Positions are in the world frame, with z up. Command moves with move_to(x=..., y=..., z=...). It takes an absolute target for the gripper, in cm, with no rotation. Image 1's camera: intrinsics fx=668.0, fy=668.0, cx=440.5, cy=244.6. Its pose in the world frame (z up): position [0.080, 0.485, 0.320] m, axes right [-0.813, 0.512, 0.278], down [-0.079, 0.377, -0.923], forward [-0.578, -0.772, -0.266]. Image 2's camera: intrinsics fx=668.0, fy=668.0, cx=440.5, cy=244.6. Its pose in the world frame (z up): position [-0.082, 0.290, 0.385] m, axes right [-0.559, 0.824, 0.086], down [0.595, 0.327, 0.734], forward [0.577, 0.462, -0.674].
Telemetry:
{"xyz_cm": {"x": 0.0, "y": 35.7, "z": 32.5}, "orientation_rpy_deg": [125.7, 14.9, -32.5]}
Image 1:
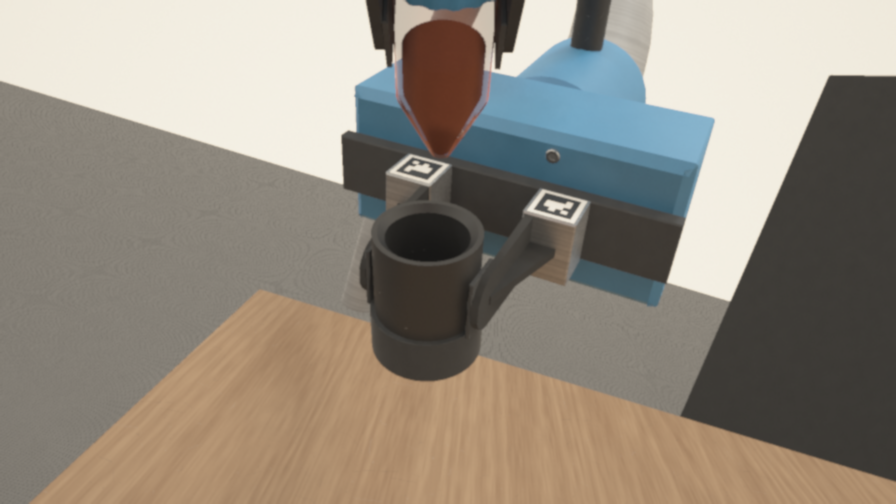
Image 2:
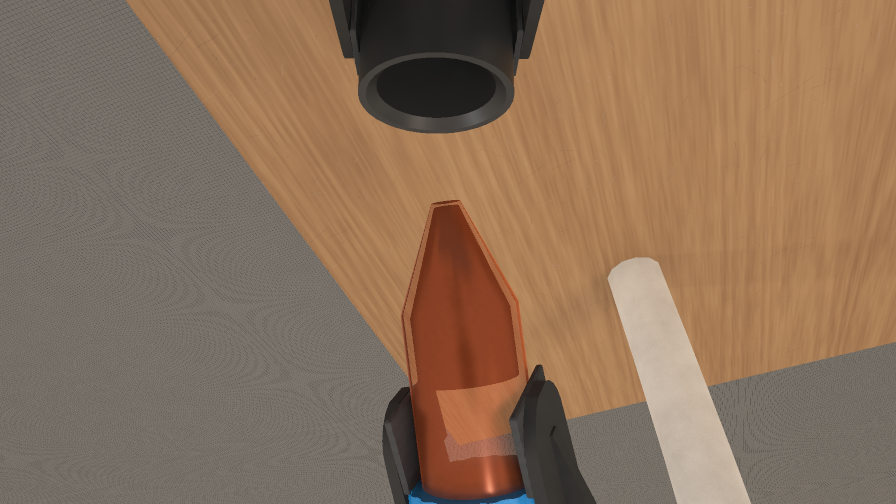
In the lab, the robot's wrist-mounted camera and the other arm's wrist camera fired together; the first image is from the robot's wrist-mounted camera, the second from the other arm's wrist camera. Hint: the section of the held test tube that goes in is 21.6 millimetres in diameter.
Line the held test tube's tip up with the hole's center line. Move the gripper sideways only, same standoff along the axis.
move_to(x=0.3, y=35.7, z=32.3)
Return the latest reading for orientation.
[125.7, 14.9, -32.5]
